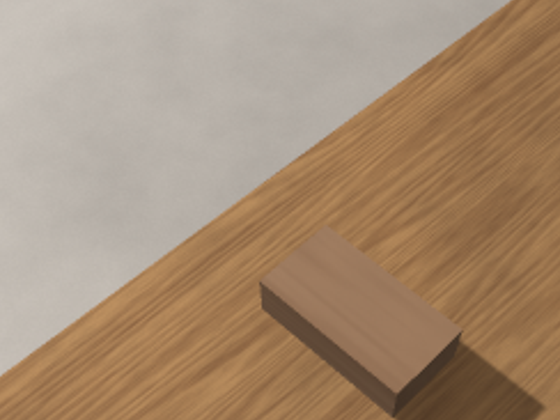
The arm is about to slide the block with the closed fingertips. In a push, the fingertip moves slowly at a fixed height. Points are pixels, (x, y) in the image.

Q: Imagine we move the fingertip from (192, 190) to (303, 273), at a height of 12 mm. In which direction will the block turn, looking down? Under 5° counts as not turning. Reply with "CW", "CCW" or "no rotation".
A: no rotation
